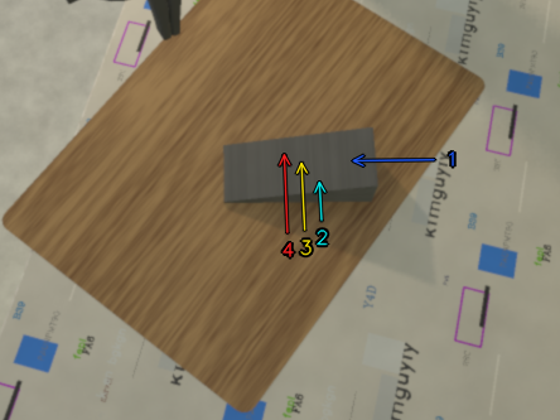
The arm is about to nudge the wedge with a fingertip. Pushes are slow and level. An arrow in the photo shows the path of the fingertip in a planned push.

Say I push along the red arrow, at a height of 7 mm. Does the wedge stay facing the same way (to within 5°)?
No
